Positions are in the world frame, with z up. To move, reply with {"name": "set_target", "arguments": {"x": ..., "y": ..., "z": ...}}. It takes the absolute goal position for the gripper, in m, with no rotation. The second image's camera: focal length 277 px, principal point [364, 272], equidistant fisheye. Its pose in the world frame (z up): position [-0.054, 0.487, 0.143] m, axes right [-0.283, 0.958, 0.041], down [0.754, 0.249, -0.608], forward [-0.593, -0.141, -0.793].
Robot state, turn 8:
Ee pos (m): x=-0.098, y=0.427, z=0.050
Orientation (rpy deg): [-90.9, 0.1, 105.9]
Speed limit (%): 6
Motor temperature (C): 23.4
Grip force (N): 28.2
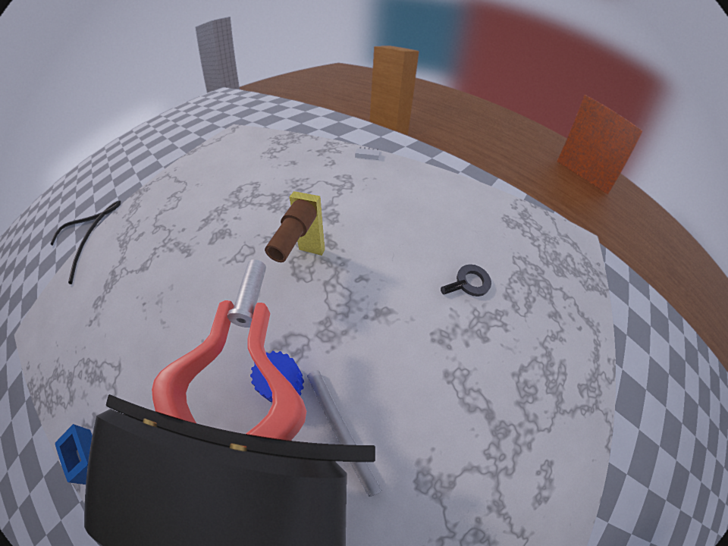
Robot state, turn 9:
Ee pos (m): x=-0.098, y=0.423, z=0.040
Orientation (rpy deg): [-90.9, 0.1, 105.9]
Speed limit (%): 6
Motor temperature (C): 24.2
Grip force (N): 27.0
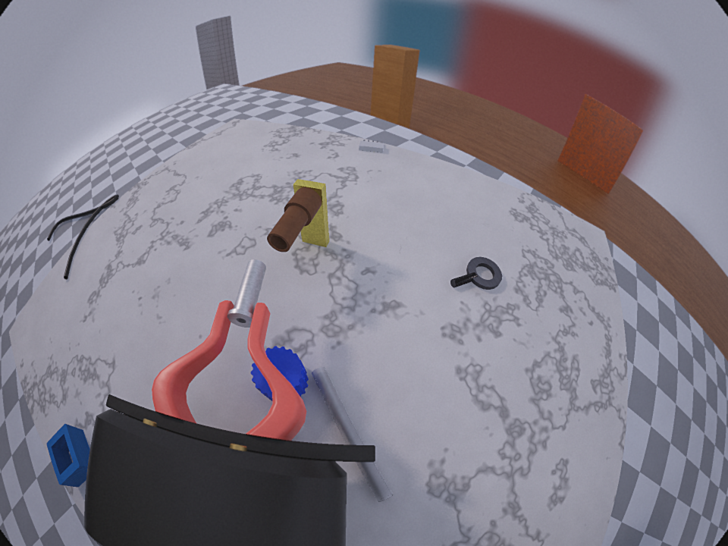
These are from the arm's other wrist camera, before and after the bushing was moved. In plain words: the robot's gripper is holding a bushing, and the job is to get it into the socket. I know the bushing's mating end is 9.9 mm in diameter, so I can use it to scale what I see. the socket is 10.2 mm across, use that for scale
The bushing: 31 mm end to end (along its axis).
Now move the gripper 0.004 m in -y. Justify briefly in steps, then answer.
Now at x=-0.098, y=0.423, z=0.040
Move by x=0.000, y=-0.004, z=0.000
x: -0.098 + 0.000 = -0.098
y: 0.423 - 0.004 = 0.419
z: 0.040 + 0.000 = 0.040
Final answer: {"name": "set_target", "arguments": {"x": -0.098, "y": 0.419, "z": 0.040}}
